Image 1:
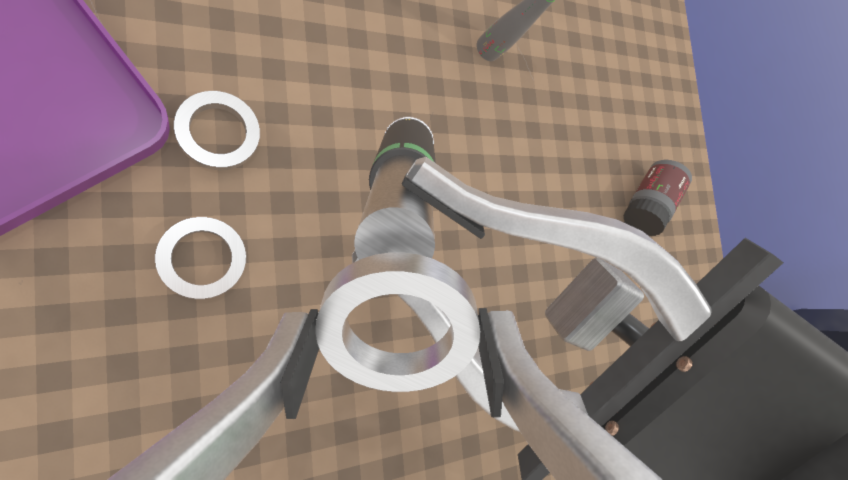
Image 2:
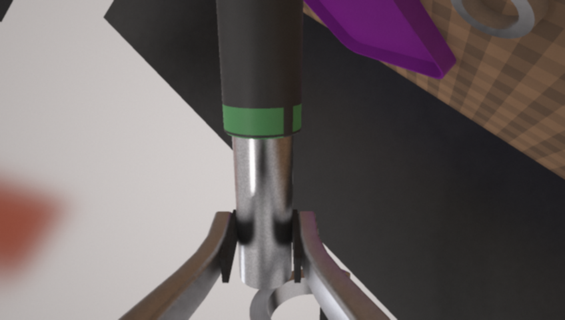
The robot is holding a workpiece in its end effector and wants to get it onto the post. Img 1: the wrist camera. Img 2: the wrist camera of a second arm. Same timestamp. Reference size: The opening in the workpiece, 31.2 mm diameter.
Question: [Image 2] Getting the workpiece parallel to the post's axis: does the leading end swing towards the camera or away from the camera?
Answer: towards
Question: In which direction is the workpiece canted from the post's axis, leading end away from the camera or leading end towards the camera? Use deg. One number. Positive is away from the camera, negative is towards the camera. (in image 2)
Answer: 5
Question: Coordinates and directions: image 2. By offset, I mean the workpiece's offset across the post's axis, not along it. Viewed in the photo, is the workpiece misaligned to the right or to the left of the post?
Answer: Right
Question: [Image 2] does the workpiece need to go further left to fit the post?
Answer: yes
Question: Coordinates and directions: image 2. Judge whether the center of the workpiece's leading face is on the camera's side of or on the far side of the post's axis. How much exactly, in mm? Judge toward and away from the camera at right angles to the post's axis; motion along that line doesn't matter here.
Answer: camera's side, 12.5 mm
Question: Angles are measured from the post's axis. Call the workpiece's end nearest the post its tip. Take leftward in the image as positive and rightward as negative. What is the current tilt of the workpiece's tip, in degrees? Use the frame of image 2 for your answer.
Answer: 8°
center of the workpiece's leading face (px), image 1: [399, 315]
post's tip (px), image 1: [394, 245]
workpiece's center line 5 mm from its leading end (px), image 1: [398, 327]
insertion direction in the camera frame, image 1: [0.00, -0.40, 0.92]
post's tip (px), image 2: [265, 271]
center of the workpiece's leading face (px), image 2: [305, 301]
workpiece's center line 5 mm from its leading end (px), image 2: [306, 311]
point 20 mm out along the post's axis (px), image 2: [266, 307]
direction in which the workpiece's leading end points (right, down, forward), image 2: [-0.13, -0.96, -0.23]
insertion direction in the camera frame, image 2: [0.00, -0.95, -0.31]
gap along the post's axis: 4.6 mm
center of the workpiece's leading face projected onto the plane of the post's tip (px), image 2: [305, 292]
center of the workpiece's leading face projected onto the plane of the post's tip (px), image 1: [400, 307]
